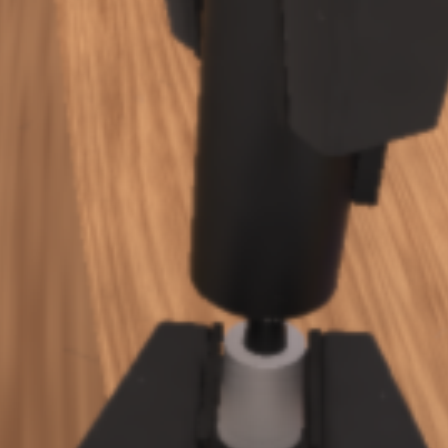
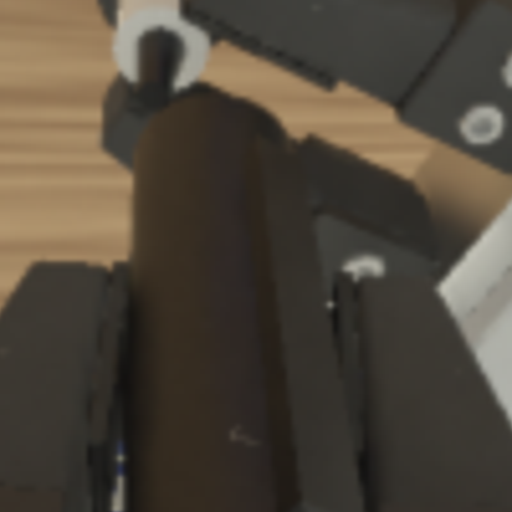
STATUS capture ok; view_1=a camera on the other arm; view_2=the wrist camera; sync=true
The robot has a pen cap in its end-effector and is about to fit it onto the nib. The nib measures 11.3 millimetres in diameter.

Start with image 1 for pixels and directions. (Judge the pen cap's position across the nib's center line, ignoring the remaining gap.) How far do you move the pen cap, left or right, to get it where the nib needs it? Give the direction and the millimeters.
0.7 mm right

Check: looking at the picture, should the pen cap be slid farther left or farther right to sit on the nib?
Farther right

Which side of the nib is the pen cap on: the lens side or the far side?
the lens side

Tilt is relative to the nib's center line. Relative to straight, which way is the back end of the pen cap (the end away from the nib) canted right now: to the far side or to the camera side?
Camera side

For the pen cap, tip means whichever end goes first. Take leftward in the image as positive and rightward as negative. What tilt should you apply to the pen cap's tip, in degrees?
-2°

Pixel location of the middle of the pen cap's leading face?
(263, 275)

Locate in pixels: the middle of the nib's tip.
(269, 276)

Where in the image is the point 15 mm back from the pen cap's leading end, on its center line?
(277, 151)

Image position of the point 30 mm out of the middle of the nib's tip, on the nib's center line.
(284, 29)

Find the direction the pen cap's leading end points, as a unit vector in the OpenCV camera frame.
[-0.09, 0.86, 0.49]

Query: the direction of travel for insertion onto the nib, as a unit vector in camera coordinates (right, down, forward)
[-0.05, 0.89, 0.45]

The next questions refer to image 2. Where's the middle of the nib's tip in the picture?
(153, 95)

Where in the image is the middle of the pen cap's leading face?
(214, 162)

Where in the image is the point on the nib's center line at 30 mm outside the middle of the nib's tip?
(123, 279)

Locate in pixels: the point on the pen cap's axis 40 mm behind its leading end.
(232, 453)

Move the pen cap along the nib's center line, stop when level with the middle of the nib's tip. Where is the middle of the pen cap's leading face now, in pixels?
(216, 134)

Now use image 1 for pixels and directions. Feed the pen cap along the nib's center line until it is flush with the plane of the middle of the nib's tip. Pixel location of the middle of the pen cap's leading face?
(261, 314)

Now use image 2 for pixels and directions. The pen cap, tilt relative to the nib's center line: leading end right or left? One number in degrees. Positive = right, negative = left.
-4

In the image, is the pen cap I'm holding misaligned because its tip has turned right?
No
